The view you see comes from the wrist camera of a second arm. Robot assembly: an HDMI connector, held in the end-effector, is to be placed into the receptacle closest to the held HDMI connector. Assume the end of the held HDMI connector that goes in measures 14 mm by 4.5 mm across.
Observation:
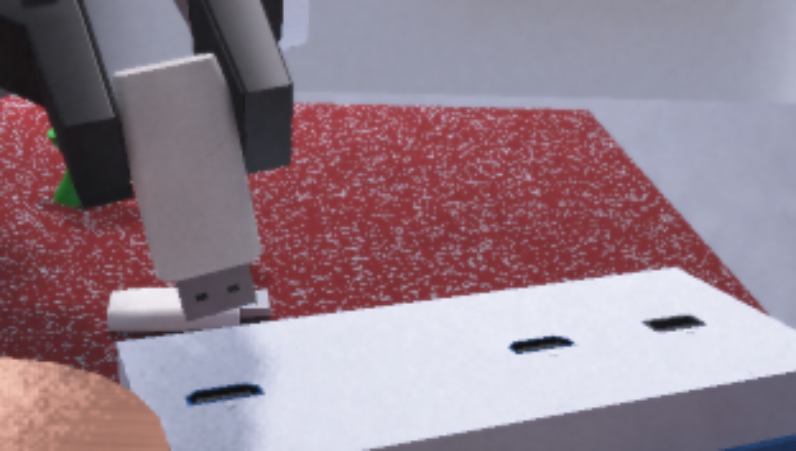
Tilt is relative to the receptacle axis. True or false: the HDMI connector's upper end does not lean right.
true
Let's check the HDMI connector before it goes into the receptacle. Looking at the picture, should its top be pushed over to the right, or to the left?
Right
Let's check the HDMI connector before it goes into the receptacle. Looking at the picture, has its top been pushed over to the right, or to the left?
Left
